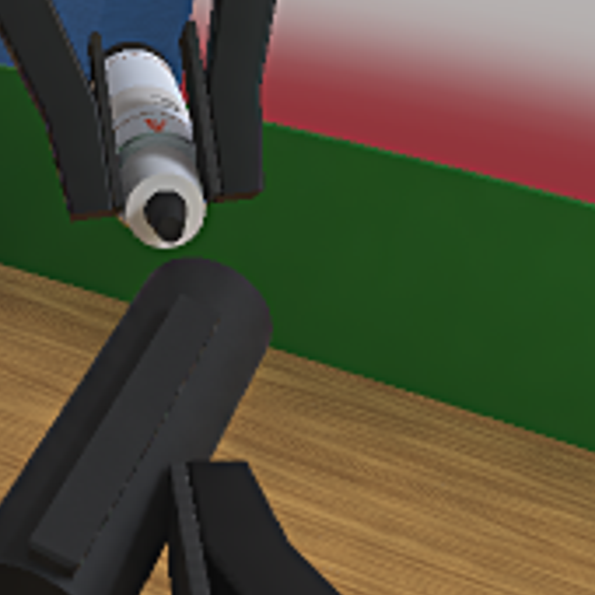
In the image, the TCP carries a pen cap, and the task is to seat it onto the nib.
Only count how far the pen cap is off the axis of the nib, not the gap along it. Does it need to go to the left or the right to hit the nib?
left

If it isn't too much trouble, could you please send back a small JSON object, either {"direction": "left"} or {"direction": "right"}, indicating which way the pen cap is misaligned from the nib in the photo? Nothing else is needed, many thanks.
{"direction": "right"}

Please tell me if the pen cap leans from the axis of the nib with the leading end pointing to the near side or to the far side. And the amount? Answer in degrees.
8.9° to the near side

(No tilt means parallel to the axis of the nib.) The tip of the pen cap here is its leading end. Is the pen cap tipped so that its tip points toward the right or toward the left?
Its tip points toward the right.

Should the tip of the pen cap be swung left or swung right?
It should be swung left.
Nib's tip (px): [170, 230]
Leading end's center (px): [206, 314]
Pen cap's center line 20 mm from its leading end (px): [148, 414]
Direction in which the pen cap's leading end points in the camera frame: [0.41, -0.63, 0.66]
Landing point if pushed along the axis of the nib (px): [182, 229]
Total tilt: 29.4°
